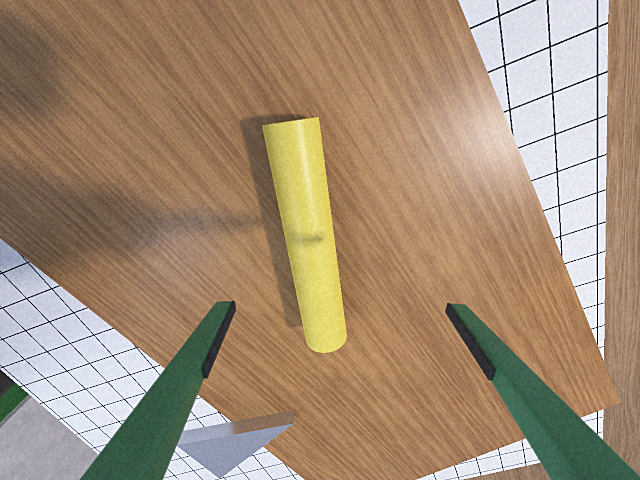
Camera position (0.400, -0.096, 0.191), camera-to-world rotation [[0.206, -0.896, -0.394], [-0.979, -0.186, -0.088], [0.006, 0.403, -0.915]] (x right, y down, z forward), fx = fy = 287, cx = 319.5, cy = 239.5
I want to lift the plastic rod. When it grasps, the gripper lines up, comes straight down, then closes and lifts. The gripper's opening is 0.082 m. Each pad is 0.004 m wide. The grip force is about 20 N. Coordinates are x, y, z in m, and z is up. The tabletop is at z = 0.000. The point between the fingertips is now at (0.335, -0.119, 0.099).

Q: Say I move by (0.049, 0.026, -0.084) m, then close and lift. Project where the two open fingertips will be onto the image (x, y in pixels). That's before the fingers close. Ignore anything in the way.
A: (237, 141) and (377, 144)

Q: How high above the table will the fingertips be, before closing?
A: 0.015 m

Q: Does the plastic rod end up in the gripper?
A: Yes

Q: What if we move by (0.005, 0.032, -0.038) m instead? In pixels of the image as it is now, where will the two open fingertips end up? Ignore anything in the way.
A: (192, 238) and (357, 240)

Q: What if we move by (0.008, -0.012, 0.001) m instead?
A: (270, 294) and (485, 296)

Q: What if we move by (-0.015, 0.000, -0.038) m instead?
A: (251, 284) and (405, 286)
